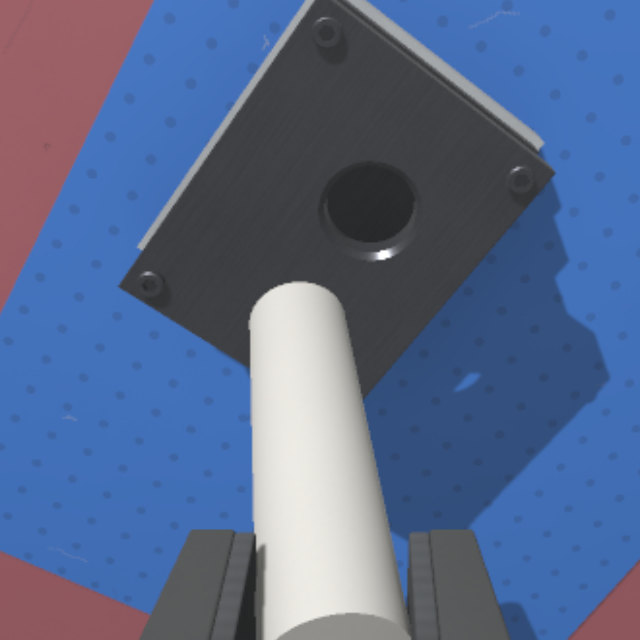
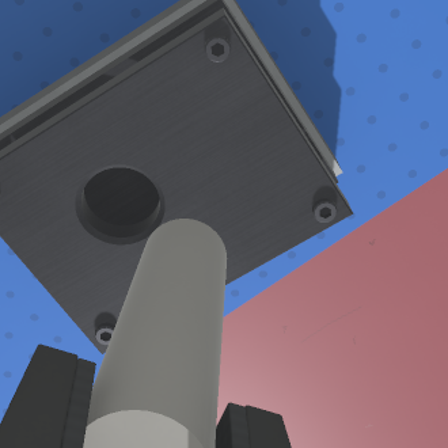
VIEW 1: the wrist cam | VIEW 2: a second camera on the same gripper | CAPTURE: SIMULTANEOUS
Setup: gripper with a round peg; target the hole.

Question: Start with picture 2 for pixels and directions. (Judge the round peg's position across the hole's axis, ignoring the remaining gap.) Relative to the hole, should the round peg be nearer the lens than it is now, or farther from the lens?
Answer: Farther
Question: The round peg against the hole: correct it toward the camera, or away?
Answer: away
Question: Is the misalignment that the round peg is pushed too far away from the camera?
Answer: No
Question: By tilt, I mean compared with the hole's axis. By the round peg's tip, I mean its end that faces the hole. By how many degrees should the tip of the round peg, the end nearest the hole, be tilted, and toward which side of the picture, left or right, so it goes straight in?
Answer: 6° to the left
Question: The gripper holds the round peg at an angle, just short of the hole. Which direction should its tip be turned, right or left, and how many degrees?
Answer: Left, 6 degrees
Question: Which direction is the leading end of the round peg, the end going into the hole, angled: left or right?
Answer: right
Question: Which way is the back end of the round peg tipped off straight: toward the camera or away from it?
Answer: The back end is tipped toward the camera.
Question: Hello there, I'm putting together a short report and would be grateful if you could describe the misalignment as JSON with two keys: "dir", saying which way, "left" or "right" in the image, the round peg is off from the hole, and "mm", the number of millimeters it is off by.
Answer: {"dir": "right", "mm": 15}
